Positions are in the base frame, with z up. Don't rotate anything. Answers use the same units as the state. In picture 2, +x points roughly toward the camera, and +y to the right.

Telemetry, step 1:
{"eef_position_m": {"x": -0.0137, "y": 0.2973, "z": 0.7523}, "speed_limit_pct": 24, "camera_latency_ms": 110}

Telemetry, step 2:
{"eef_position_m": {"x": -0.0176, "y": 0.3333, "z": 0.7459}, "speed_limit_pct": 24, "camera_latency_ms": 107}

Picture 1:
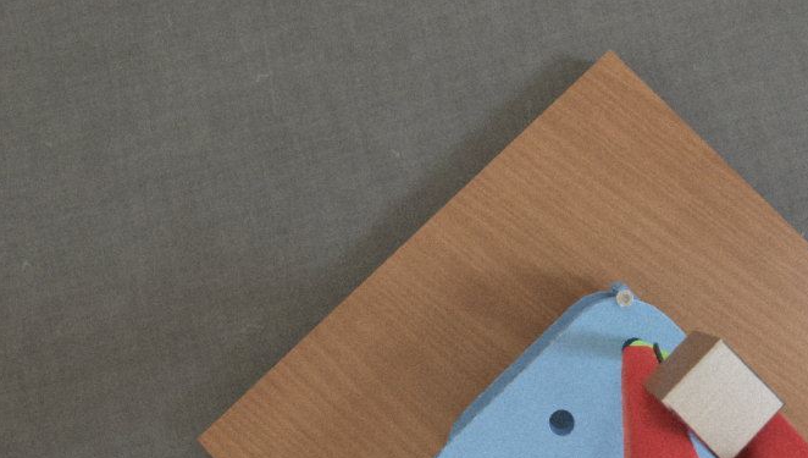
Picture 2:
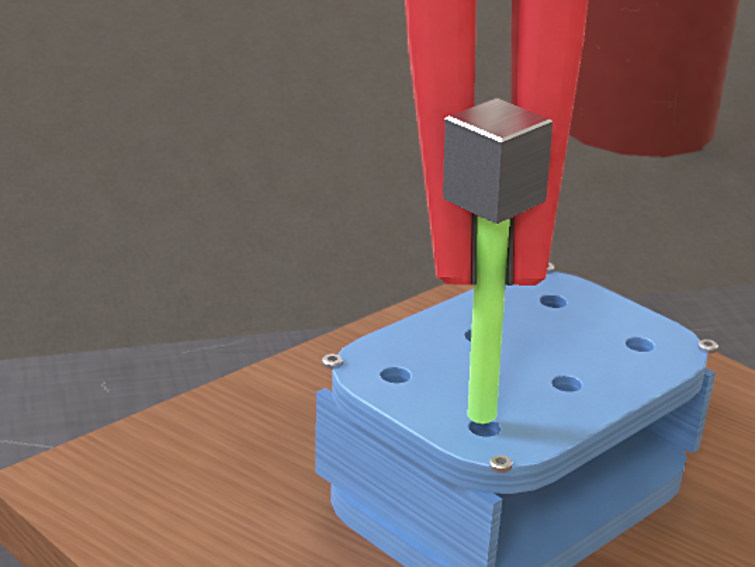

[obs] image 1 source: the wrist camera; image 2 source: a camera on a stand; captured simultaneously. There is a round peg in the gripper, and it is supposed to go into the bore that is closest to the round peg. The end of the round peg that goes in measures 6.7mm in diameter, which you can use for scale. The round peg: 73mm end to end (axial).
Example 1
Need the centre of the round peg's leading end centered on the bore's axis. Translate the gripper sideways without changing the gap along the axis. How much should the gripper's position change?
{"x": -0.0001, "y": 0.0008, "z": 0.0000}

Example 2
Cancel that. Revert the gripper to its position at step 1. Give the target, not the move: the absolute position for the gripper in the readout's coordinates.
{"x": -0.0137, "y": 0.2973, "z": 0.7523}

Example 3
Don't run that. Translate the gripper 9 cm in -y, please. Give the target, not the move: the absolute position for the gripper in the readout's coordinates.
{"x": -0.0176, "y": 0.2433, "z": 0.7459}
